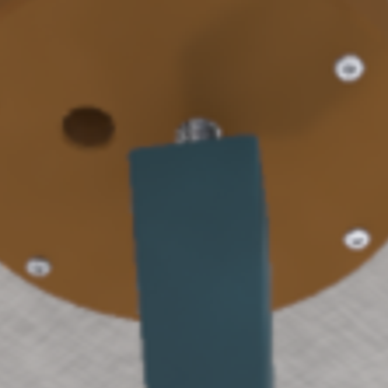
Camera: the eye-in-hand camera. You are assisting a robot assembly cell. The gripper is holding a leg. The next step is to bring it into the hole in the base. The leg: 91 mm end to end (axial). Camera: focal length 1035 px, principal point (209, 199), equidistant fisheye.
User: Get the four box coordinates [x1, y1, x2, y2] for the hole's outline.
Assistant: [62, 109, 114, 149]
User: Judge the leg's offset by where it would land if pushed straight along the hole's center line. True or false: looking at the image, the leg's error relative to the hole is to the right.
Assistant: True
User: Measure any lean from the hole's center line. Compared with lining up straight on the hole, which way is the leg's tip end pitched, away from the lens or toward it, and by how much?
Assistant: Toward the lens, 2°
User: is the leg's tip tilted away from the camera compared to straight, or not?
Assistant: no
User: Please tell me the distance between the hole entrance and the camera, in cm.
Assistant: 18.2 cm
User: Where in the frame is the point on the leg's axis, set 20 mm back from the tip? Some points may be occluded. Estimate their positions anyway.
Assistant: (202, 219)
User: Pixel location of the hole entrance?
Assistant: (88, 129)
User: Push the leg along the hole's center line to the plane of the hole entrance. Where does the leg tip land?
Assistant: (197, 132)
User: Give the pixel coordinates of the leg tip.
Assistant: (197, 134)
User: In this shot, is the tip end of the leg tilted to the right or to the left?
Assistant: It's tilted to the left.
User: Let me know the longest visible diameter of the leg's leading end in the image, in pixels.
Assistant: 44
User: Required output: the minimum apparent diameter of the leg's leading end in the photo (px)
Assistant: 32
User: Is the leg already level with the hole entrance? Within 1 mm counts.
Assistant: Yes
